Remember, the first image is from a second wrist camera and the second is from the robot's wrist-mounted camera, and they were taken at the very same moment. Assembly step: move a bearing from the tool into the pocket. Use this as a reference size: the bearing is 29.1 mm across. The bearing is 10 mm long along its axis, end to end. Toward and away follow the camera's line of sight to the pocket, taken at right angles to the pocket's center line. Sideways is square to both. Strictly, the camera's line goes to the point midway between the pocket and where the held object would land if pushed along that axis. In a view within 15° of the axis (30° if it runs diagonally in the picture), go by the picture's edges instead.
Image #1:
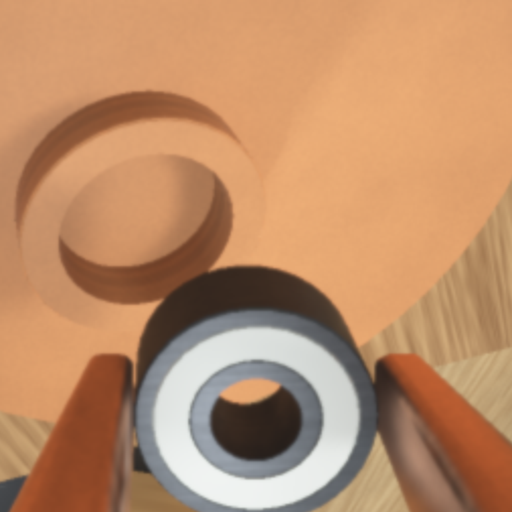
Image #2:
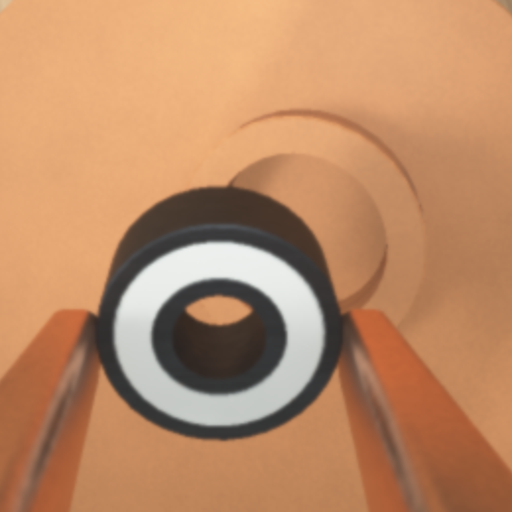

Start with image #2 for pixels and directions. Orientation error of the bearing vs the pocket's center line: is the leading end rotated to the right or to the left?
Left
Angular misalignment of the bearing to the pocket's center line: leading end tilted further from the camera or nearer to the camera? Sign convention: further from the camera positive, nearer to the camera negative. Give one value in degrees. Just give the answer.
-5
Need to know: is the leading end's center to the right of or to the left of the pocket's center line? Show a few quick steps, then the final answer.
Leading end at (219, 287), pocket at (296, 241)
Gap along the axis ≈ 27.5 mm
Pushed straight in, it lands at (259, 226)
Its miss has a component of 40.0 px to the left
Scale that way ≈ 6.0 px/mm
Offset = 40.0 / 6.0 = 6.7 mm
Answer: Left
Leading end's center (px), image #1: (245, 366)
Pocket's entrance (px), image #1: (148, 232)
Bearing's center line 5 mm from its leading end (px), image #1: (250, 392)
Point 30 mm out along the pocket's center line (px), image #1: (205, 380)
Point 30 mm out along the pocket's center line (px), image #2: (263, 316)
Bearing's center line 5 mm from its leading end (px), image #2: (219, 311)
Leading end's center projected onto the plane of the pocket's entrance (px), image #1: (185, 236)
